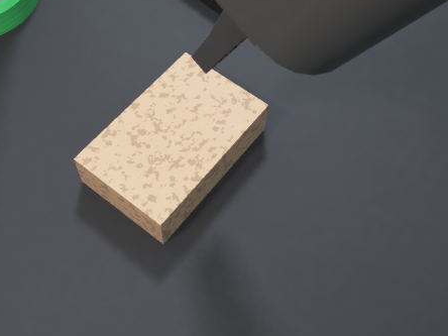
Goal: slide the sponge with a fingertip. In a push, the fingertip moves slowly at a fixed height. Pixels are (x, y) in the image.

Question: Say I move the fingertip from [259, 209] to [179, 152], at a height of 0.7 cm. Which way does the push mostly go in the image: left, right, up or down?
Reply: left

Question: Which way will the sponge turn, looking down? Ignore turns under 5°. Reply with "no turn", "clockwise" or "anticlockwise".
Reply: no turn
